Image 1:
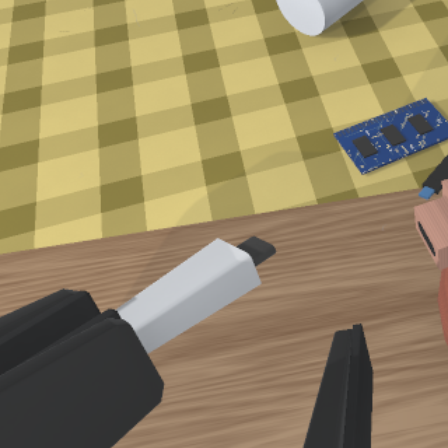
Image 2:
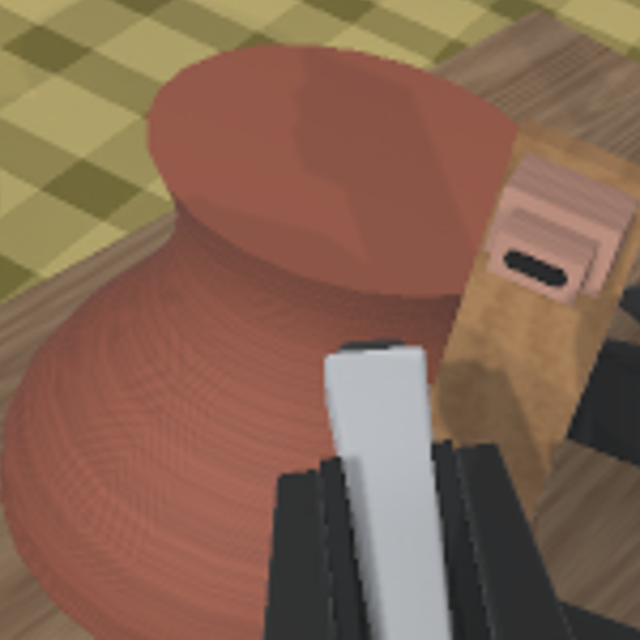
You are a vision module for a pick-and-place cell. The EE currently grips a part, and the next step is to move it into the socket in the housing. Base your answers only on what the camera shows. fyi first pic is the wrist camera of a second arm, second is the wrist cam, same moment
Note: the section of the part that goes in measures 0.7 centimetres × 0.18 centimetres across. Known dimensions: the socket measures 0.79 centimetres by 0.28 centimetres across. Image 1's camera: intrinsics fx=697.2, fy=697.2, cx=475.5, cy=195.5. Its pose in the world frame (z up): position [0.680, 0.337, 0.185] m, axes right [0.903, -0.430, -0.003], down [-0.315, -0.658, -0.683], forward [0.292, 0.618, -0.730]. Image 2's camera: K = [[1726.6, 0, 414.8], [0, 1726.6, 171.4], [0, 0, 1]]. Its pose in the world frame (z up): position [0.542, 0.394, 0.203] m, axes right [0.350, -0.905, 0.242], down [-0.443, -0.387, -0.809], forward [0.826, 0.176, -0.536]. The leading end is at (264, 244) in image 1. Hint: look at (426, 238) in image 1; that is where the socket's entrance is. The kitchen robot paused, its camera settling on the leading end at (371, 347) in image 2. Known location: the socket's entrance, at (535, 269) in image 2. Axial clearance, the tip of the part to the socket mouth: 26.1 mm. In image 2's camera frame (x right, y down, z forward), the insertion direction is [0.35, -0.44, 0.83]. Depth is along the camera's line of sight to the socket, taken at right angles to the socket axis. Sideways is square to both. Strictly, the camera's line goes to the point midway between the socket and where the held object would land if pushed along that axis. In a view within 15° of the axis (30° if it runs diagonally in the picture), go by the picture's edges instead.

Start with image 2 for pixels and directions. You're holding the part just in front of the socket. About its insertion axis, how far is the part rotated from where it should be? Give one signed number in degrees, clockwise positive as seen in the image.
-16.7°
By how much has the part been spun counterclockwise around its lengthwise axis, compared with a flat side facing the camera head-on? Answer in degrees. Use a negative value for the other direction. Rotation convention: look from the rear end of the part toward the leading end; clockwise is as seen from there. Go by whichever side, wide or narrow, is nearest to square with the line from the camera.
-4.4
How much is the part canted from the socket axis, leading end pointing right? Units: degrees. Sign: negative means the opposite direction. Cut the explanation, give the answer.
-23.5
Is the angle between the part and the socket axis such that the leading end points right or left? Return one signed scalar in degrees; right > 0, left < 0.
-23.5
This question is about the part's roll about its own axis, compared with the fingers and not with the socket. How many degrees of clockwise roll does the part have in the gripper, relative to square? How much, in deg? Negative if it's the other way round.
4.4
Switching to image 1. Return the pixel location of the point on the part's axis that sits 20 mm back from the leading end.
(161, 312)
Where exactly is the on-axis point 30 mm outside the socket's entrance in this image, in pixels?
(257, 299)
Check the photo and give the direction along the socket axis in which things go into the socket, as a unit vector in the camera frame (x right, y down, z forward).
[0.90, -0.32, 0.29]
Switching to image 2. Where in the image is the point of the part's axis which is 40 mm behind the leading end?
(409, 616)
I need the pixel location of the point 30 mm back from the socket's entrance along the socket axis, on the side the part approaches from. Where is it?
(449, 414)
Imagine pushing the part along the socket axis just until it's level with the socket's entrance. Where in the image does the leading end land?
(454, 229)
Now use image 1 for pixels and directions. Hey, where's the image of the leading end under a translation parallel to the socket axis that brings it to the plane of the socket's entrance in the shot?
(404, 196)
